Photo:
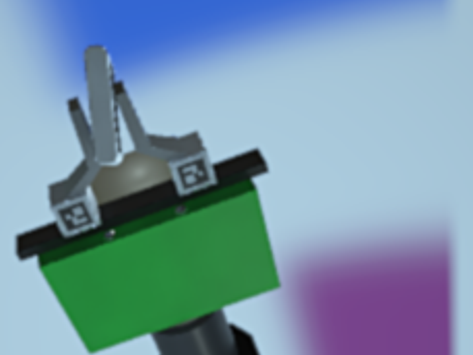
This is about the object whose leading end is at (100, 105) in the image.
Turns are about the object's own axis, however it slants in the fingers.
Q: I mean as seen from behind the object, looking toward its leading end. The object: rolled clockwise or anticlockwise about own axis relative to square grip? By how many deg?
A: Anticlockwise, 15.1 deg

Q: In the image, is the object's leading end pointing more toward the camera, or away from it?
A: Toward

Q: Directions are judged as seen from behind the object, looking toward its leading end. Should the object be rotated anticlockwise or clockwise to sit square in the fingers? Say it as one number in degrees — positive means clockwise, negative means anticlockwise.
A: 15.1
